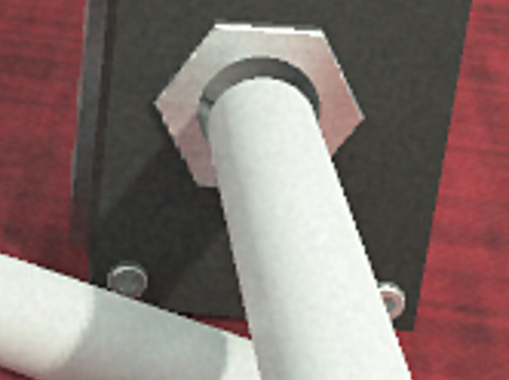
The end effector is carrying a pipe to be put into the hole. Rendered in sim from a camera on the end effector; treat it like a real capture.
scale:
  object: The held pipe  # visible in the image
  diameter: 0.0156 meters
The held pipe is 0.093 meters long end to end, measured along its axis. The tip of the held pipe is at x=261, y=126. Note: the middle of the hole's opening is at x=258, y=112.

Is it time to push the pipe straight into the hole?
Yes. It's lined up and straight, so slide it straight in.

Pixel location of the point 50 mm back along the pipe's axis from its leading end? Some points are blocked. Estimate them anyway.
x=318, y=324

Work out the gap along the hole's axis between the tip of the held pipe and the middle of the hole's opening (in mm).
3.8 mm

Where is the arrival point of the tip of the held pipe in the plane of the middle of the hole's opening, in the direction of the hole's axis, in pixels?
x=257, y=115

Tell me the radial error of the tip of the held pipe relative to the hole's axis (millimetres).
0.5 mm
